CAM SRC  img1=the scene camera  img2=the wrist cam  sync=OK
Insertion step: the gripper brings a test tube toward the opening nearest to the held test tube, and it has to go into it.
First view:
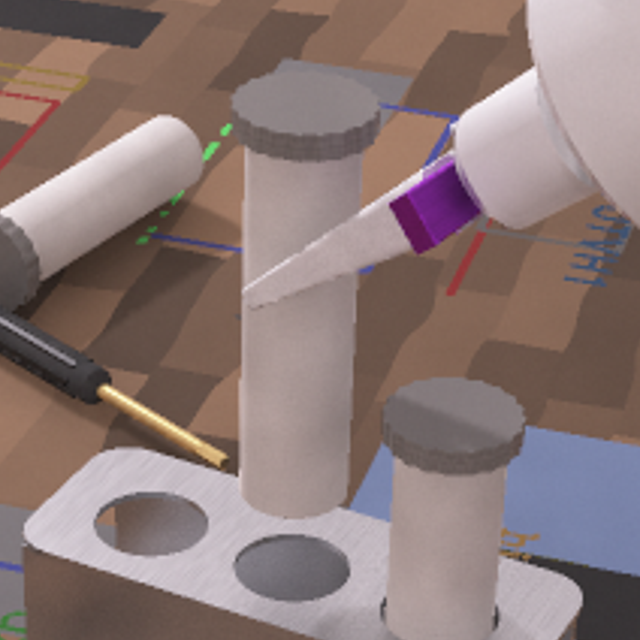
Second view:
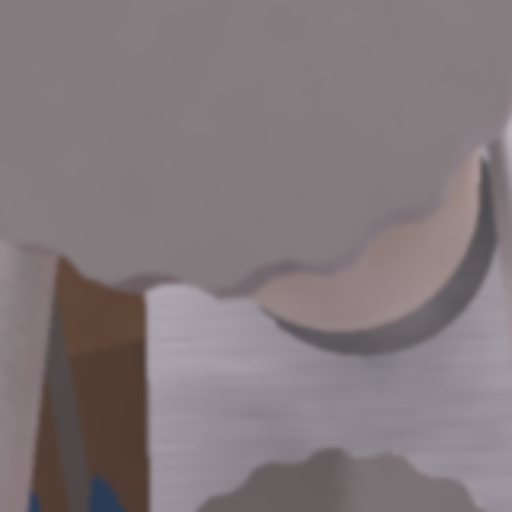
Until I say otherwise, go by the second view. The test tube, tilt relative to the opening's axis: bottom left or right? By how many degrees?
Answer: 0°
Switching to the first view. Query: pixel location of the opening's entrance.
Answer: (292, 567)
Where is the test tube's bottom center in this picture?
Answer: (293, 491)
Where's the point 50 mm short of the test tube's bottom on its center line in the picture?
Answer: (298, 316)
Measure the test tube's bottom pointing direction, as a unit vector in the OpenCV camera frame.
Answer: [-0.03, 0.82, 0.58]
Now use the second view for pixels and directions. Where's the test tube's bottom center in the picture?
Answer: (340, 190)
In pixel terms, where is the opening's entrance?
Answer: (362, 216)
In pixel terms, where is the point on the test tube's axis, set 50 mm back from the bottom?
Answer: (296, 109)
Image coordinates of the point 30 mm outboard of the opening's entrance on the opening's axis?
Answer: (344, 182)
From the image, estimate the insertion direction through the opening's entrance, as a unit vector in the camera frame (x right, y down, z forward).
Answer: [0.10, 0.26, 0.96]
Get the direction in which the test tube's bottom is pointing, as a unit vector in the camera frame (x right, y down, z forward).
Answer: [0.10, 0.26, 0.96]
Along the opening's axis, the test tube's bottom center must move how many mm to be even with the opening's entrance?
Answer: 23.6 mm
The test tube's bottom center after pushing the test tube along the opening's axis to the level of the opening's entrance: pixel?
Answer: (355, 216)
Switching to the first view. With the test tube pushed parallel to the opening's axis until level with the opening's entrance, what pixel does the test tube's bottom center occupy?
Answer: (290, 568)
